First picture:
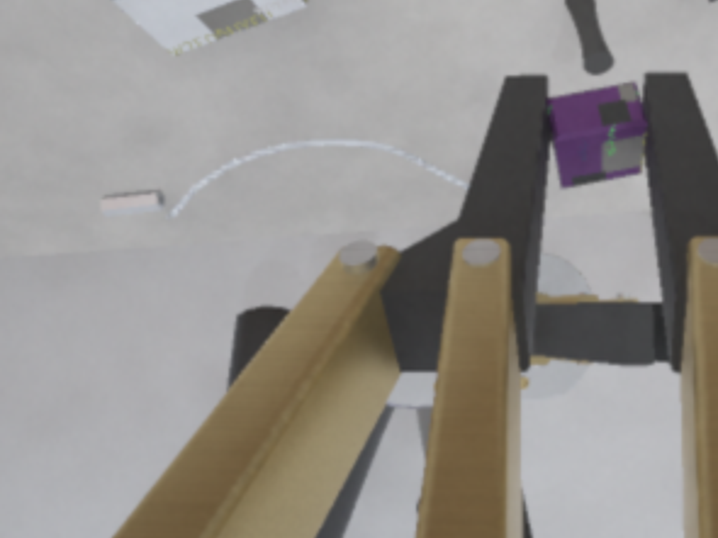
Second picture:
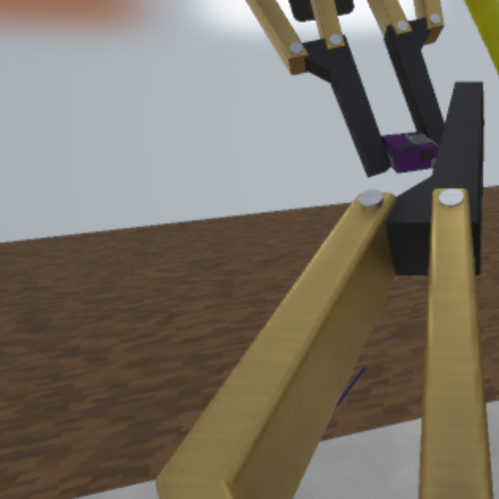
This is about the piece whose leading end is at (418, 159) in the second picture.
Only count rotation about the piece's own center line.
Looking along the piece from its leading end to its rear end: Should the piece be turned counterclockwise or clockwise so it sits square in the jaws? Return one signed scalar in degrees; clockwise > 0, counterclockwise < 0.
-11

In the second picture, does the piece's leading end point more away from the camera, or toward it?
toward
